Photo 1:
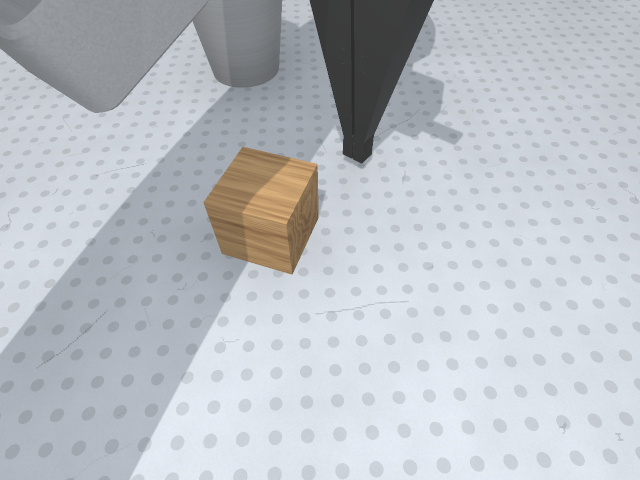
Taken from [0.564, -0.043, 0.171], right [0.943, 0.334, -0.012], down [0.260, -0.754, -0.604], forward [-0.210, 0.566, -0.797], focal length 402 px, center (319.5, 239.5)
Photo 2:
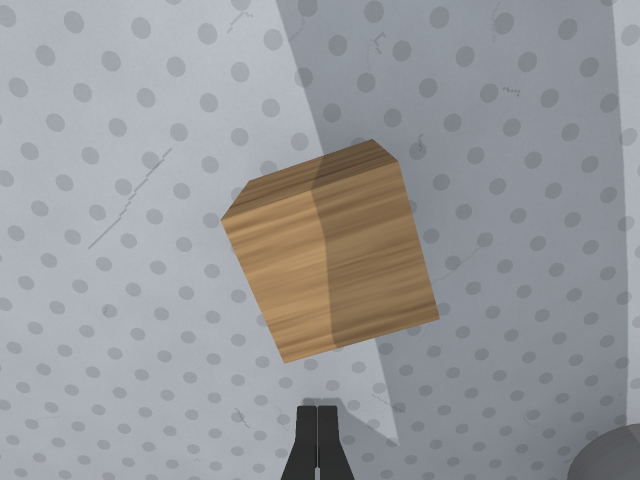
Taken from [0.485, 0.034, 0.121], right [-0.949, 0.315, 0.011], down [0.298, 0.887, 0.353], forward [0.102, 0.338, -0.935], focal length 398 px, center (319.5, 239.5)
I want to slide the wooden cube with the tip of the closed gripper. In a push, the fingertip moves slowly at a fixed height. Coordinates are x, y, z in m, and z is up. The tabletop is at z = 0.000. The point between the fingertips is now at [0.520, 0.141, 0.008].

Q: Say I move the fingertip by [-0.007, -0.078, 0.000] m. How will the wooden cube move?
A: It slides, and turns clockwise by about 55° (seen from above).

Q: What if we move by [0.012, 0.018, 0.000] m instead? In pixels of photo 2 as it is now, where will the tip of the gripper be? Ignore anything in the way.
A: [301, 459]

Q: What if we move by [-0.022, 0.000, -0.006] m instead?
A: [372, 390]
